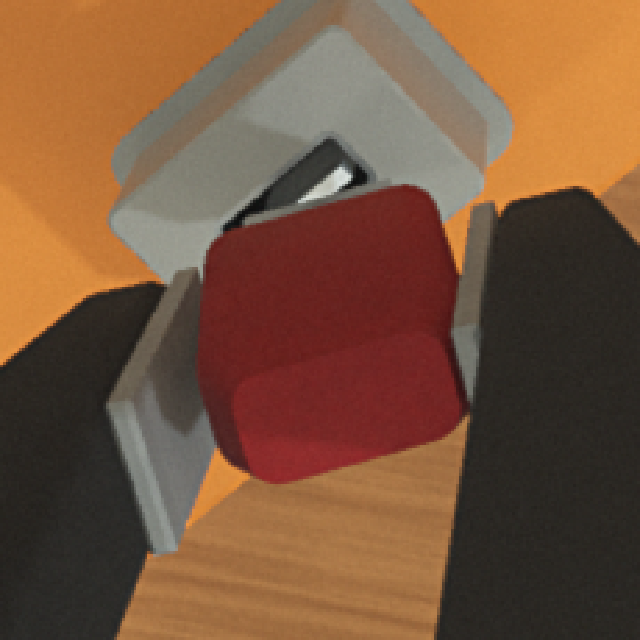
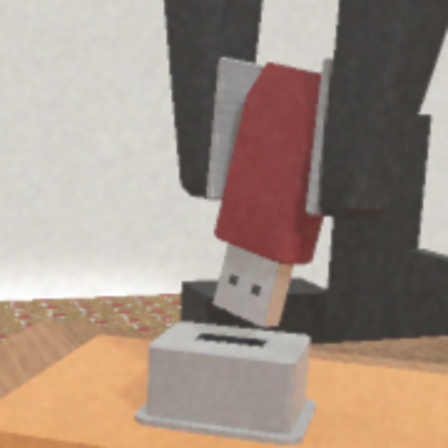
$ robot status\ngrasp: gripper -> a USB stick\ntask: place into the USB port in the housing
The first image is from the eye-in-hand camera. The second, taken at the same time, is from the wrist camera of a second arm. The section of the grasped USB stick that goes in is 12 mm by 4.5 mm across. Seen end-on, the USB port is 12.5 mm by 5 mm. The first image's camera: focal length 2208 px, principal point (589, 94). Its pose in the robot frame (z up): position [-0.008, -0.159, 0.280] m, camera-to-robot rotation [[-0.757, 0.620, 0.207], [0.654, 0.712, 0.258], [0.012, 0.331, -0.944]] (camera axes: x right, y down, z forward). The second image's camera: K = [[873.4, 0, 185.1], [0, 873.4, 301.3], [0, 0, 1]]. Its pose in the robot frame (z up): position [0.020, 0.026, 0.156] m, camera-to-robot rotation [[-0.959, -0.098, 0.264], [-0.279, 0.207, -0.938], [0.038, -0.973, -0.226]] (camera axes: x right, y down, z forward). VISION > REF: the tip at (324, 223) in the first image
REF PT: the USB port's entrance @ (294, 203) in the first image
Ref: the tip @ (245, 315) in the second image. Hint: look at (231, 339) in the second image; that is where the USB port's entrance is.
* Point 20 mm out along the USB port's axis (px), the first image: (263, 307)
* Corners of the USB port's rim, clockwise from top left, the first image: (218, 229), (330, 134), (372, 178), (260, 271)
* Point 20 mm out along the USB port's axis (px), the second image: (237, 229)
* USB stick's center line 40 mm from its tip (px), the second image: (302, 87)
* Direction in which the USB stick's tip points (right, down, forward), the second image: [-0.22, 0.94, 0.26]
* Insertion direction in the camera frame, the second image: [-0.04, 0.97, 0.23]
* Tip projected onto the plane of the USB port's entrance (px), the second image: (243, 343)
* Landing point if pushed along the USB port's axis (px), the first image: (331, 198)
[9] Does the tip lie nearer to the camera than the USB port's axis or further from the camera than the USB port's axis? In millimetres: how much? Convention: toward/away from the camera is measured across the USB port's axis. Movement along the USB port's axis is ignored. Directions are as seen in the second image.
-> Nearer, 2.1 mm
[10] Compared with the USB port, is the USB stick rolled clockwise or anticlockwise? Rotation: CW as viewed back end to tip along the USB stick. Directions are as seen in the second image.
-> Clockwise
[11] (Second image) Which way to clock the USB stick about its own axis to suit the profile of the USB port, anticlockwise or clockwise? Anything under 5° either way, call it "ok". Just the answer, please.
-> Anticlockwise
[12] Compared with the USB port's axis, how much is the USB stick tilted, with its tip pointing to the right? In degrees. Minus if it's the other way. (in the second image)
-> -11
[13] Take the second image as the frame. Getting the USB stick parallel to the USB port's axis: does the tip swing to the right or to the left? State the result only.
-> Right
